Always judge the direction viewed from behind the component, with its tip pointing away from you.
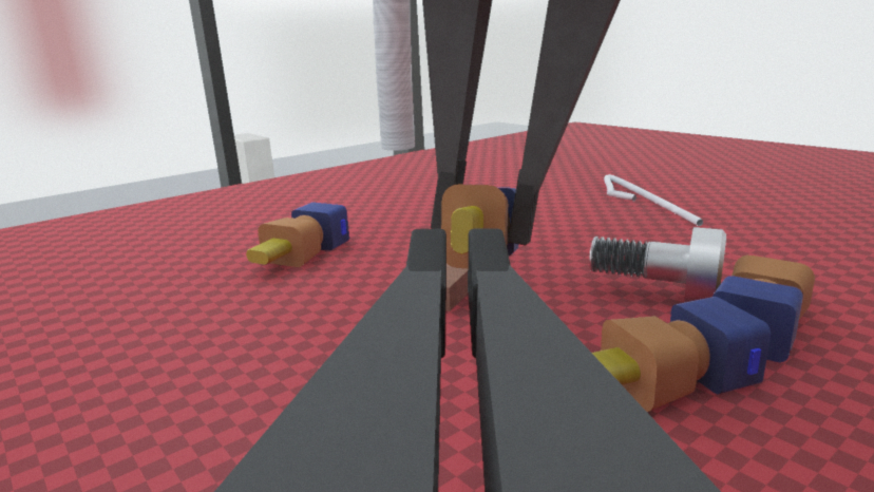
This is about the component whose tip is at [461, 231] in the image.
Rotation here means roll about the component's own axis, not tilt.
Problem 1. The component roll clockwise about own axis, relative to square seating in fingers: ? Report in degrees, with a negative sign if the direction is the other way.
8

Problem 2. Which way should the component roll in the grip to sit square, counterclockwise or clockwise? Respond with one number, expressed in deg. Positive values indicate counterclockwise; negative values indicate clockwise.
8
